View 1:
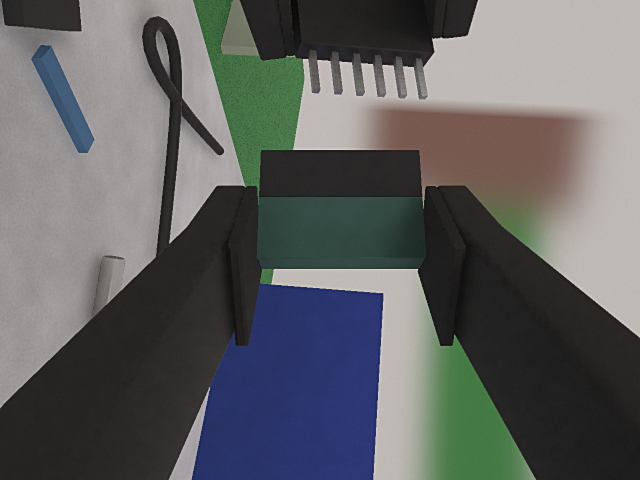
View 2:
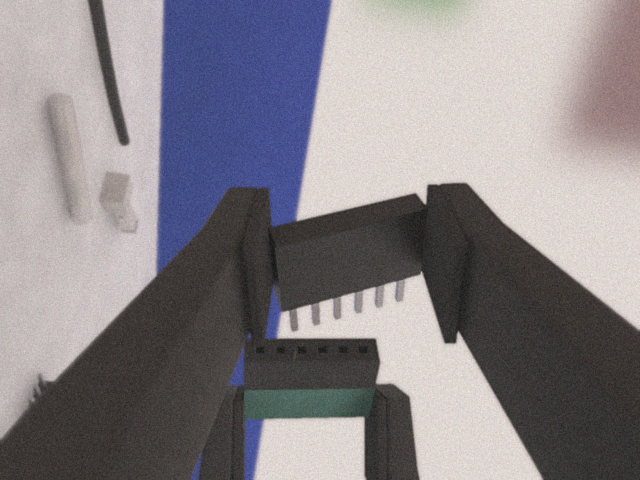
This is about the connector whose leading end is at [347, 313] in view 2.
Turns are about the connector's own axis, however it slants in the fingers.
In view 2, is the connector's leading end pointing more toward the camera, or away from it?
Away
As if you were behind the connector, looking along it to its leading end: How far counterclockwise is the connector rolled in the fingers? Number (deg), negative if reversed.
+19
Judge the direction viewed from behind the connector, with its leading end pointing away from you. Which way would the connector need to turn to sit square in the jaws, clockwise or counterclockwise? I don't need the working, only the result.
Clockwise
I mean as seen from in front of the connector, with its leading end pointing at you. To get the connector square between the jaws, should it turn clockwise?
No
